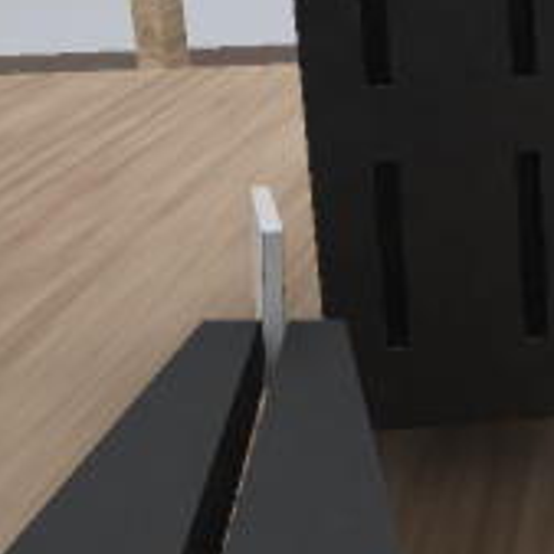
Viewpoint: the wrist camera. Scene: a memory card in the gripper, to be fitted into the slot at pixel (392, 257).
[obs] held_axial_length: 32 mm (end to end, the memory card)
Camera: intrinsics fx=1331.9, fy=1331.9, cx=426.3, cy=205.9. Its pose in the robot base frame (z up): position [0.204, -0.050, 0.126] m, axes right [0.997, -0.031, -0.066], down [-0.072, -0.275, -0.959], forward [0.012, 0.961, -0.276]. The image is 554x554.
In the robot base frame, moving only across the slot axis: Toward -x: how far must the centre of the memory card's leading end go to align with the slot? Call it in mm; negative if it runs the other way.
-16.0
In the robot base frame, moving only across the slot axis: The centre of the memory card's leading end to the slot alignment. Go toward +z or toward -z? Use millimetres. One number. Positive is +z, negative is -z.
0.0
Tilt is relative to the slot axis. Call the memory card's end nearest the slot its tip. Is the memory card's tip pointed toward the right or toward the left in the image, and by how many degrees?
Toward the left, 6°
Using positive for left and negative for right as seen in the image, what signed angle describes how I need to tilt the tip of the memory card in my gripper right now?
-6°
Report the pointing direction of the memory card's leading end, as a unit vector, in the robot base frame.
[-0.14, 0.98, -0.12]
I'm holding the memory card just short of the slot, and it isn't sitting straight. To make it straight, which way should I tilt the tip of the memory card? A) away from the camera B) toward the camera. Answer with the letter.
B
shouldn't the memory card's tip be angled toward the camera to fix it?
yes
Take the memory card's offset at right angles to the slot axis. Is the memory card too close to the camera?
No.
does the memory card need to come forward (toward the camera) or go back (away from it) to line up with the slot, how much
forward, 3.2 mm
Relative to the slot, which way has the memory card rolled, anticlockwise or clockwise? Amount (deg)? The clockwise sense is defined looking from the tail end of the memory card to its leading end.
4 degrees clockwise
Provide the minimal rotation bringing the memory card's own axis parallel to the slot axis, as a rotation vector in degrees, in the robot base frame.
[7, 0, -8]
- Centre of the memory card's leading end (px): [262, 282]
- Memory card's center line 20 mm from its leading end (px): [270, 320]
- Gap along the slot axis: 6.3 mm
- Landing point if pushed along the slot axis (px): [267, 266]
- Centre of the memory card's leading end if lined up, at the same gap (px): [392, 273]
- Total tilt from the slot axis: 10 degrees
